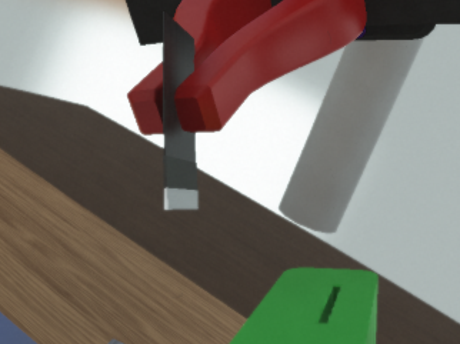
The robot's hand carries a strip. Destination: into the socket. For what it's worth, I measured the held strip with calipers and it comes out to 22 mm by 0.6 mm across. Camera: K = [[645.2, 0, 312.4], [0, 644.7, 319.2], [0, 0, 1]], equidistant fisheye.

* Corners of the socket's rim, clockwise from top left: [333, 284], [340, 285], [326, 322], [317, 322]
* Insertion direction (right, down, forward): [-0.01, 0.95, 0.31]
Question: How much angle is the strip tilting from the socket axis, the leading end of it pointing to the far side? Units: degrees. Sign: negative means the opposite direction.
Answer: -8
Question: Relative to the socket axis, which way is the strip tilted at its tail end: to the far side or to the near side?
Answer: Far side
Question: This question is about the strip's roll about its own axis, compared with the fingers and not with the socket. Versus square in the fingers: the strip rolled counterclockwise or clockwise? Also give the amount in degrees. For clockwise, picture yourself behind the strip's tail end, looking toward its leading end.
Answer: 15° counterclockwise
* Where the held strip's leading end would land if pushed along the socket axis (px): [185, 274]
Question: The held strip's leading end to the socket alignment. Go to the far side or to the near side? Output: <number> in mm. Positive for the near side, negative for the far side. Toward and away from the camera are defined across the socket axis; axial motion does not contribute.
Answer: 22.4
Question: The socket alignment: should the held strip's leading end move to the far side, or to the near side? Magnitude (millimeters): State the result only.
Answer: 22.4 mm to the near side
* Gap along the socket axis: 13.4 mm
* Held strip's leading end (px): [182, 209]
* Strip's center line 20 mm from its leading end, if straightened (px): [180, 109]
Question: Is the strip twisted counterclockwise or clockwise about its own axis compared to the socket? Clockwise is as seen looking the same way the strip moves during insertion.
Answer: Counterclockwise
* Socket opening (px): [330, 302]
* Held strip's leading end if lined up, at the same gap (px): [331, 225]
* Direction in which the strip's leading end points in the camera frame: [0.02, 0.98, 0.17]
